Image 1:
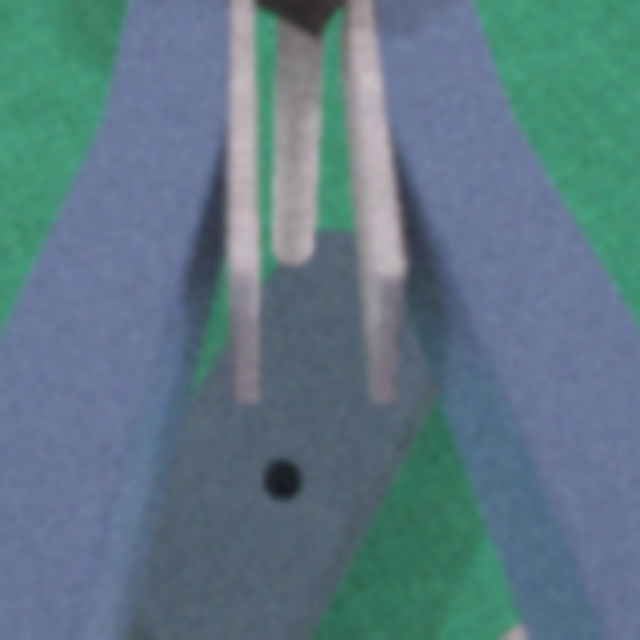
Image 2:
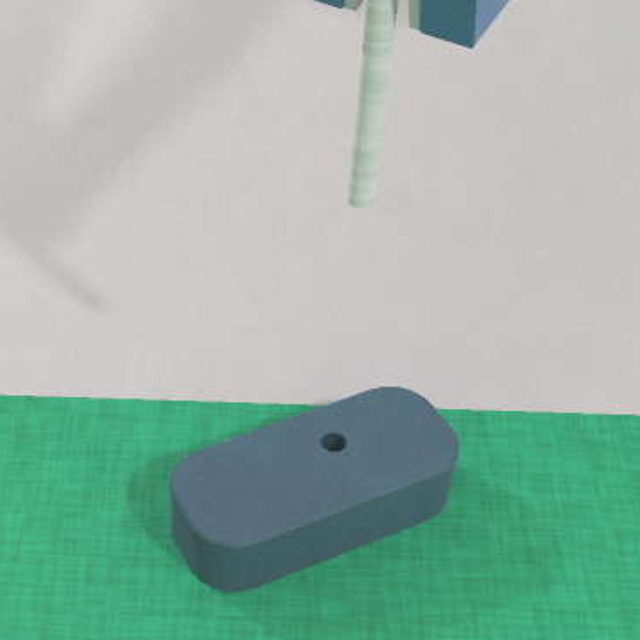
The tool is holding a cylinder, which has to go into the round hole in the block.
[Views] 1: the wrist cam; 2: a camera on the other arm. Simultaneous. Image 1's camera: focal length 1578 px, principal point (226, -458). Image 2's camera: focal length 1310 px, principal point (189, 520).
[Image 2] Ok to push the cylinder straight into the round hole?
Yes. It's lined up and straight, so push it straight in.
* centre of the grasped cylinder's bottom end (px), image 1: (292, 245)
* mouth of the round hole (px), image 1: (283, 479)
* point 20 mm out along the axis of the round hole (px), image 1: (285, 413)
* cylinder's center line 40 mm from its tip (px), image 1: (300, 36)
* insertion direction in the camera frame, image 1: [0.01, 0.79, 0.61]
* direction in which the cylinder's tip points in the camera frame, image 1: [0.01, 0.79, 0.61]
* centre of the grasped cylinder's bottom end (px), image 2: (360, 200)
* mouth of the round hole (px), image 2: (333, 441)
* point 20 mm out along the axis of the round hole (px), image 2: (341, 374)
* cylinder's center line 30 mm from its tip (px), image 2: (377, 46)
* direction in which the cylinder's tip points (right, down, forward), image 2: [0.01, 0.63, 0.77]
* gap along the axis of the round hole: 62.6 mm
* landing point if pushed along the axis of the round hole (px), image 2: (332, 441)
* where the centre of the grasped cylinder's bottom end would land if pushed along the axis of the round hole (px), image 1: (285, 479)
